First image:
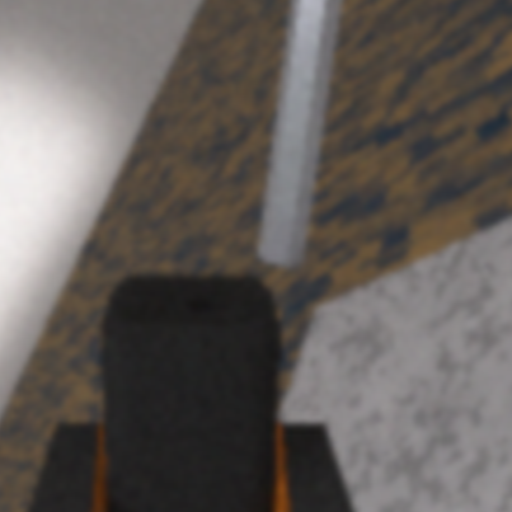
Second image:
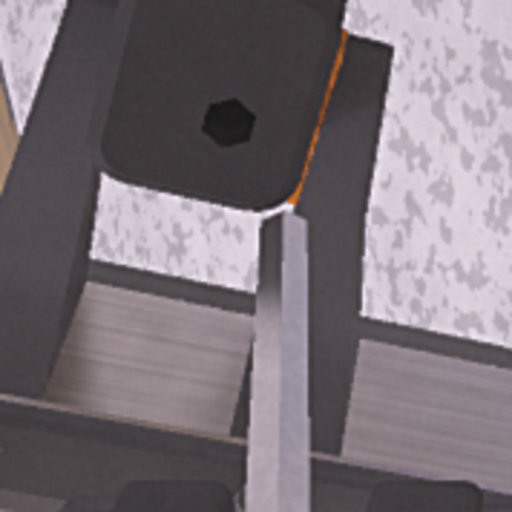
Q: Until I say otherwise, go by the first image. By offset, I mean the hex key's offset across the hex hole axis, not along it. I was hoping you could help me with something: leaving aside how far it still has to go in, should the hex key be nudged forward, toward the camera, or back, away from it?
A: back
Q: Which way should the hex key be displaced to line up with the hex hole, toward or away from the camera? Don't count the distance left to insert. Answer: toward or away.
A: away
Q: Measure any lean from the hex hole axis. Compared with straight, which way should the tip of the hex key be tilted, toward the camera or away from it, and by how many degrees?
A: Toward the camera, 5°
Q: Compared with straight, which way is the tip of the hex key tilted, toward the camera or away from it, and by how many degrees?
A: Away from the camera, 5°
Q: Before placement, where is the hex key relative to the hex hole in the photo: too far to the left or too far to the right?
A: It's too far to the right.
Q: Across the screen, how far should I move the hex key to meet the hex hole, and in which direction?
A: 8 mm to the left
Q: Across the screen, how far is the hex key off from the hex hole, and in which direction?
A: 8 mm to the right
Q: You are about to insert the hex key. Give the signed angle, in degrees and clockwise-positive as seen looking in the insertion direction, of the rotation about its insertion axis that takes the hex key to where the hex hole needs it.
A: +13°
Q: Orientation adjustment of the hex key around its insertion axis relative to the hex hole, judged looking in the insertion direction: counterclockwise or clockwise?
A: clockwise
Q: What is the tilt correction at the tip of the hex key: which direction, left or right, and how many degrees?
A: Right, 6°
